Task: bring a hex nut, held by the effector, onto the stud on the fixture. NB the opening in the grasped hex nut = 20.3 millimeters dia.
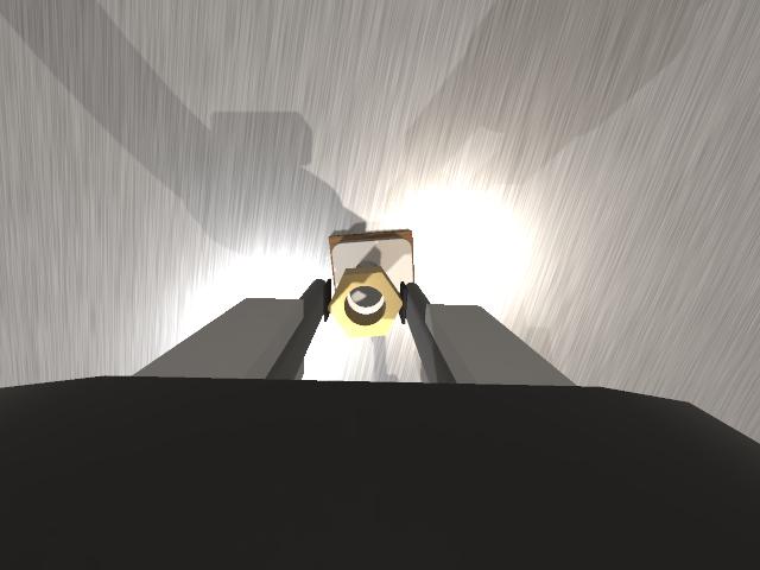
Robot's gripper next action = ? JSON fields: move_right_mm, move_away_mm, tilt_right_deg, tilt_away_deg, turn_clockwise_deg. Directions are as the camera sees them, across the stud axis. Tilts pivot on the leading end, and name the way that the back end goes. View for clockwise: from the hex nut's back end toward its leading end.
{"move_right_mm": 0.0, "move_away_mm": 0.1, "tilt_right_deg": 1, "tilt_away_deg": 0, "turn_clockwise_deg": 0}
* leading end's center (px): (365, 296)
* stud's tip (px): (366, 291)
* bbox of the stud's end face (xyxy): [350, 276, 381, 306]
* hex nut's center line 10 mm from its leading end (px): (365, 301)
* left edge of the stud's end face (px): (350, 290)
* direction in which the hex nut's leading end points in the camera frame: [-0.02, -0.24, 0.97]
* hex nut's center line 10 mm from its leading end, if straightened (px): (365, 301)
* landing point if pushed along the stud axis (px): (366, 291)
